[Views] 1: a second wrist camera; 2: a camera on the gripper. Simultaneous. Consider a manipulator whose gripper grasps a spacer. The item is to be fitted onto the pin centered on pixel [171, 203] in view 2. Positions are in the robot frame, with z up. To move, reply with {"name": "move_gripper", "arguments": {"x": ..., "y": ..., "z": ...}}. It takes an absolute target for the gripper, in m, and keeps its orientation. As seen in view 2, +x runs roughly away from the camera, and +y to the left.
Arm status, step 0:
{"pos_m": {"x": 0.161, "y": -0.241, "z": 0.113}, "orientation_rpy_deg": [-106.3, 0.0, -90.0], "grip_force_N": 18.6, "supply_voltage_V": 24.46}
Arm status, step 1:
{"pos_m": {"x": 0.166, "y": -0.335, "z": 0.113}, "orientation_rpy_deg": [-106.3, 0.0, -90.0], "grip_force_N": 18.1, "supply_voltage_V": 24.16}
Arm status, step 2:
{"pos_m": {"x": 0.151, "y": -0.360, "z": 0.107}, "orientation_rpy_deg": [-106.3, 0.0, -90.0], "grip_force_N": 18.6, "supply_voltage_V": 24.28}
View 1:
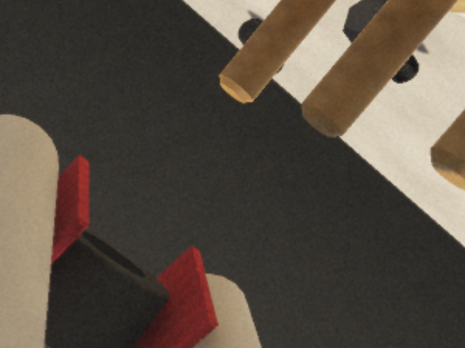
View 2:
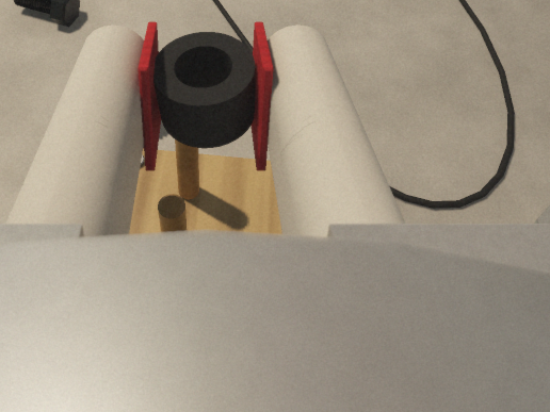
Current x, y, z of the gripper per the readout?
{"x": 0.151, "y": -0.360, "z": 0.107}
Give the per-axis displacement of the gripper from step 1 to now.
{"x": -0.015, "y": -0.025, "z": -0.006}
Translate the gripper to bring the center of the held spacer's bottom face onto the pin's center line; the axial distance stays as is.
{"name": "move_gripper", "arguments": {"x": 0.147, "y": -0.352, "z": 0.107}}
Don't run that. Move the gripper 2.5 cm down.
{"name": "move_gripper", "arguments": {"x": 0.151, "y": -0.360, "z": 0.082}}
